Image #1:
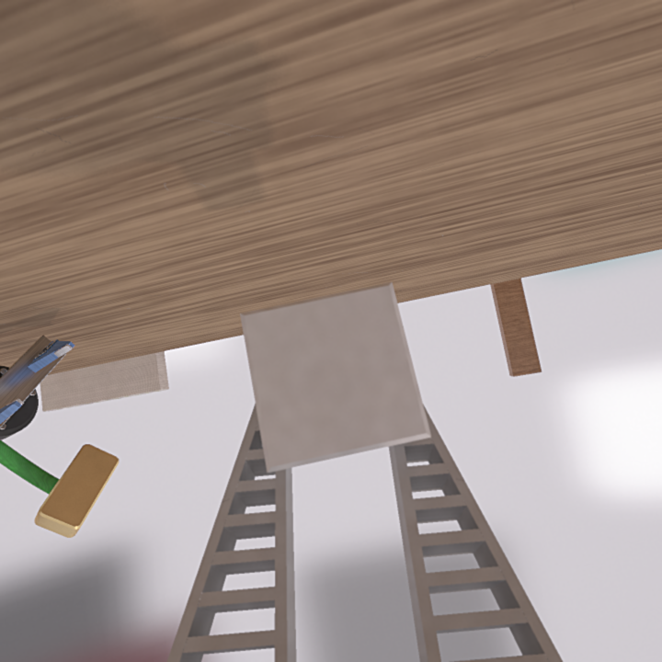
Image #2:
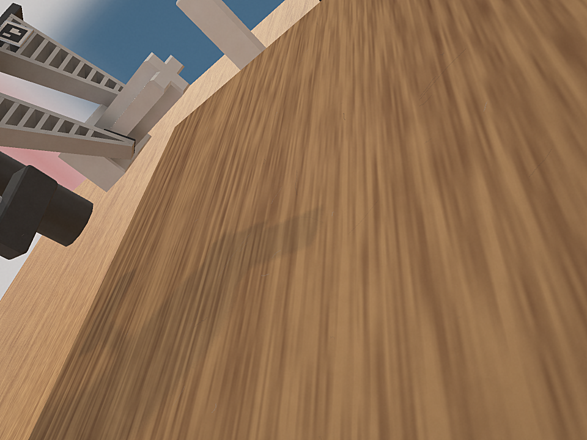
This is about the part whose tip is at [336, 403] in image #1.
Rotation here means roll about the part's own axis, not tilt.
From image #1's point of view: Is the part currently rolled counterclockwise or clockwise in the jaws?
counterclockwise
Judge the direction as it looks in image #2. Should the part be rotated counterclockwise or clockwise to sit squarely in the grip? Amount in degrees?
7.0° counterclockwise
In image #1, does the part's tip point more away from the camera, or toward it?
away
